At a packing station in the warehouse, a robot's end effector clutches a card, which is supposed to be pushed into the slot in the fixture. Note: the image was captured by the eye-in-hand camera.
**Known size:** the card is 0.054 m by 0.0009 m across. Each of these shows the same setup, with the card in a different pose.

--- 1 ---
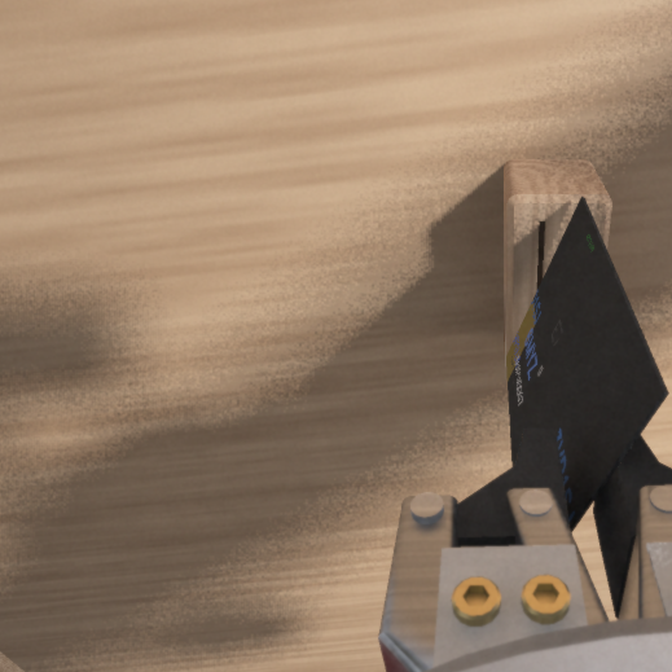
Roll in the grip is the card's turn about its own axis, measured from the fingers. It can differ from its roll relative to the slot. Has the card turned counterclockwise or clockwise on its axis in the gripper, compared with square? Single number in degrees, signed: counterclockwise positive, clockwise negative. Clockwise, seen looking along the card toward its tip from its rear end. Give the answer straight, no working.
-21
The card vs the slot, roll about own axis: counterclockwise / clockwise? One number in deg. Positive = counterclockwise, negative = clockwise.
-21
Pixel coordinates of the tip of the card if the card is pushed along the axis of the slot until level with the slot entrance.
(540, 278)

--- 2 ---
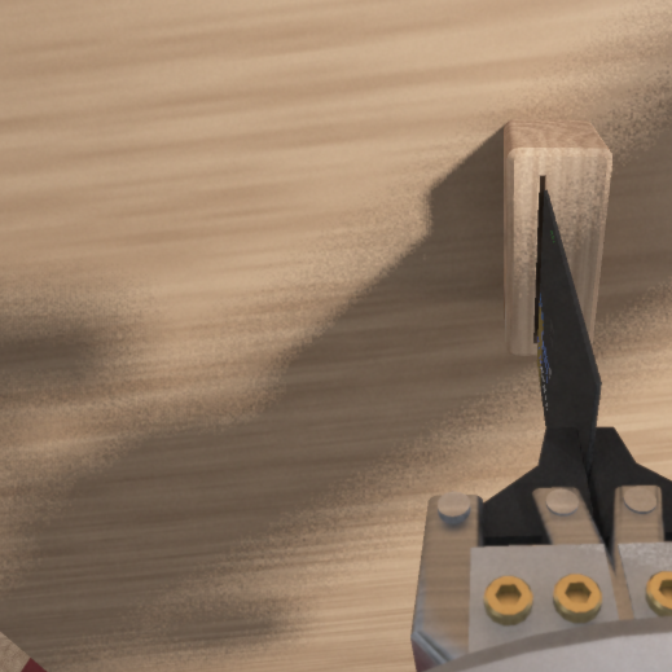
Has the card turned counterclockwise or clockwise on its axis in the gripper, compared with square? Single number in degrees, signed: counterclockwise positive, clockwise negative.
0
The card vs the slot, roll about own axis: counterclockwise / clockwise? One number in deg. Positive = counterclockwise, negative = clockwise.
0
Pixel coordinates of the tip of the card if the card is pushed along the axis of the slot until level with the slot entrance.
(538, 268)
